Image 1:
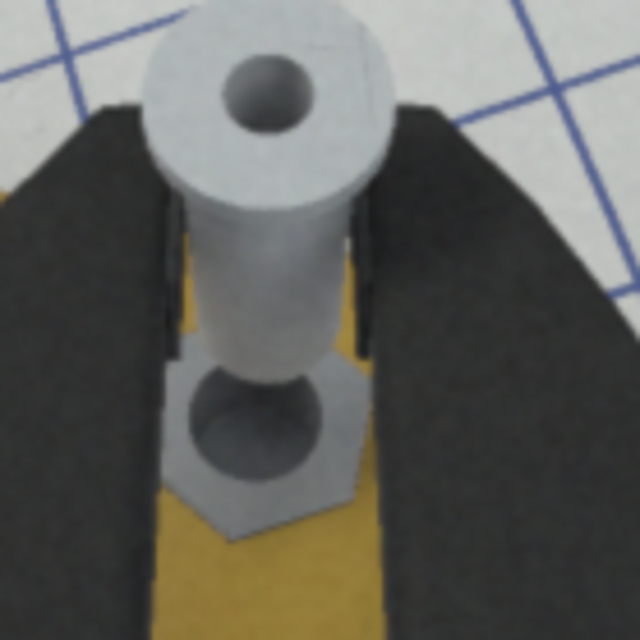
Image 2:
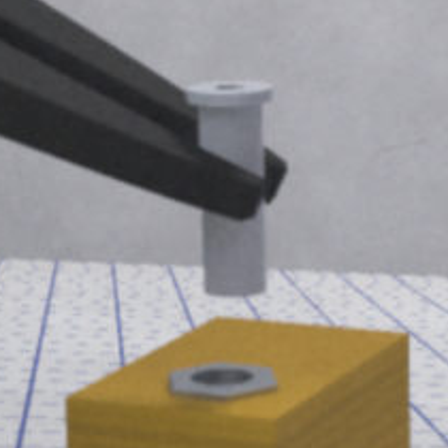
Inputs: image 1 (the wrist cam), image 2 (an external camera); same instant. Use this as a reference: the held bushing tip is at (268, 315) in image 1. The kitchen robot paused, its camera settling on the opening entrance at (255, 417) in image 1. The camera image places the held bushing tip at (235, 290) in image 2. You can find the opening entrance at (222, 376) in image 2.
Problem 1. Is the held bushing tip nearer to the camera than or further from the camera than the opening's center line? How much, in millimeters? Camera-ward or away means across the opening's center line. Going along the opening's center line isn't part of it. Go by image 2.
1.6 mm nearer
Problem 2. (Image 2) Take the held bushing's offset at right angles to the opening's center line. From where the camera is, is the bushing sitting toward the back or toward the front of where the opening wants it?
front
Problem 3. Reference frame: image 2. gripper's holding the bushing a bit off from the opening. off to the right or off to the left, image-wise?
to the right
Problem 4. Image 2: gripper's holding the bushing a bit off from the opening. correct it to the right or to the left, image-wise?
to the left
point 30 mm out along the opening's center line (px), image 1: (251, 265)
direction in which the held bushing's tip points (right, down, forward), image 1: [0.00, 0.43, 0.90]
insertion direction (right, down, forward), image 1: [0.00, 0.43, 0.90]
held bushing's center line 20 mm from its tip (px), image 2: (231, 165)
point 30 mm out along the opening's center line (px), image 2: (217, 192)
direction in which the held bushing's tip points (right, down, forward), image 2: [0.03, 0.98, 0.19]
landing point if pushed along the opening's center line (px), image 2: (237, 379)
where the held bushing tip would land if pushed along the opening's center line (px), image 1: (268, 383)
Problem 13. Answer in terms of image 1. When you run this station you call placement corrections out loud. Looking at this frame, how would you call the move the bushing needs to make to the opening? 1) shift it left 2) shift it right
1
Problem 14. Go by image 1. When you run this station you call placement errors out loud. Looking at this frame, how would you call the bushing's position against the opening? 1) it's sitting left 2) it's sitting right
2
